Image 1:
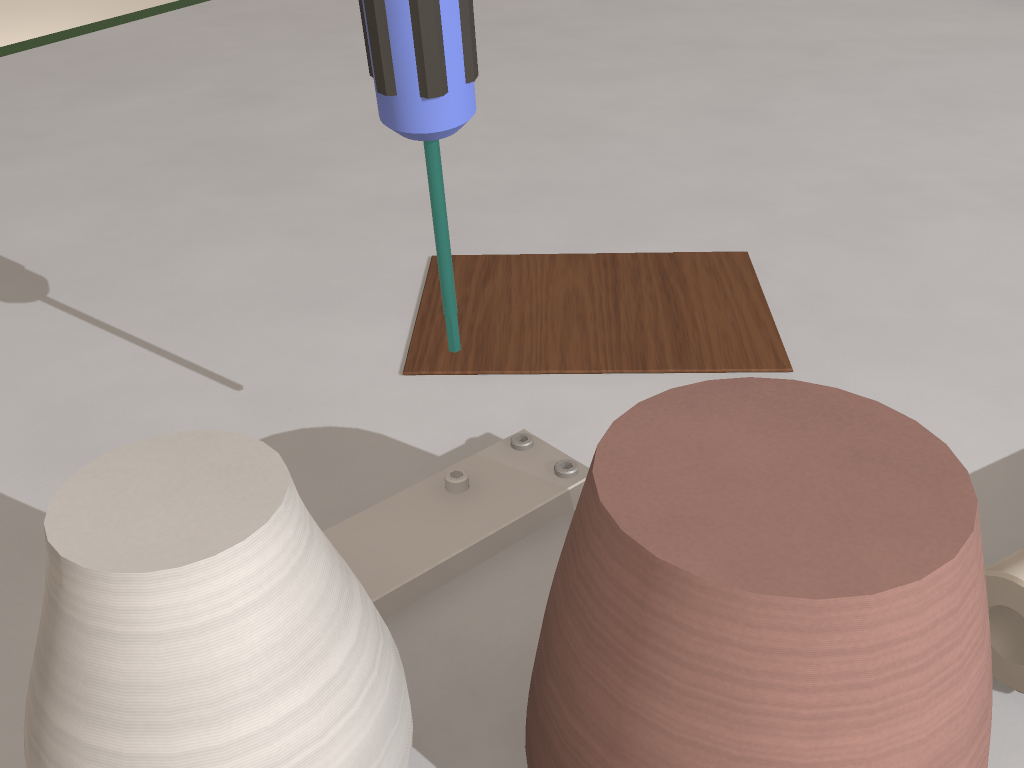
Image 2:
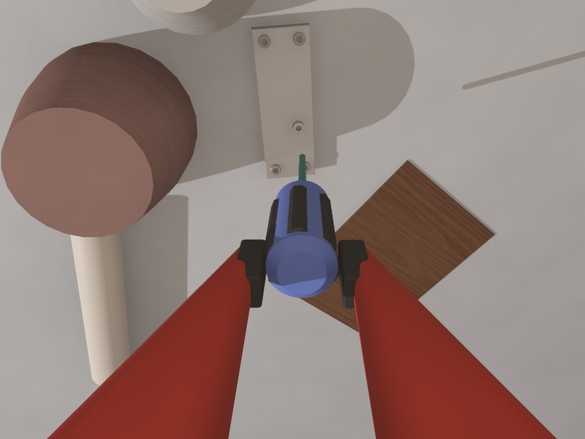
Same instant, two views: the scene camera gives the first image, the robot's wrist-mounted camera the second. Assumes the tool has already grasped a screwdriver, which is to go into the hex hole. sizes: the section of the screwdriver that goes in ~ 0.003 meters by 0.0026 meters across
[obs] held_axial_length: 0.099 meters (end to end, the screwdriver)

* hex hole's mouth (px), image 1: (456, 474)
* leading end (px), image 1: (454, 349)
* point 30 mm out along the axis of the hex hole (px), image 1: (448, 366)
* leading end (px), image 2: (302, 156)
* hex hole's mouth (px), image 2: (298, 128)
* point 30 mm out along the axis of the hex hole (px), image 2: (305, 150)
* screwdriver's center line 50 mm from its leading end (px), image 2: (302, 198)
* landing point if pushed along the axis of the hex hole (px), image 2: (294, 129)
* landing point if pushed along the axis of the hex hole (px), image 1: (463, 477)
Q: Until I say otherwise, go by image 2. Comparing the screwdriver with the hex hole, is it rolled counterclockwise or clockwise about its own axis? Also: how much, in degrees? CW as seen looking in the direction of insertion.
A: clockwise, 3 deg
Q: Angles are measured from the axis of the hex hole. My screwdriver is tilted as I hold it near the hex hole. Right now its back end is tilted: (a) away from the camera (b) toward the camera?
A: b
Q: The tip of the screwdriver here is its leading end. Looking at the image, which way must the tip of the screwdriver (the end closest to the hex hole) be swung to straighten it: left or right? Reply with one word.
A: left
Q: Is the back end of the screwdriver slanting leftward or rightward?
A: It slants leftward.
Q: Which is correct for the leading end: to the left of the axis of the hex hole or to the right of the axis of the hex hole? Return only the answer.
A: left
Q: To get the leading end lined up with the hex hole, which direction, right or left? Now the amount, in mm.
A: right, 2.1 mm
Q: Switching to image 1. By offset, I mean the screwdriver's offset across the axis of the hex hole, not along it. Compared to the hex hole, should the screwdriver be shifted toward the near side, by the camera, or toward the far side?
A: Toward the far side, 1.3 mm.
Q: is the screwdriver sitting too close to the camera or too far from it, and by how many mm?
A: too close to the camera, 1.3 mm
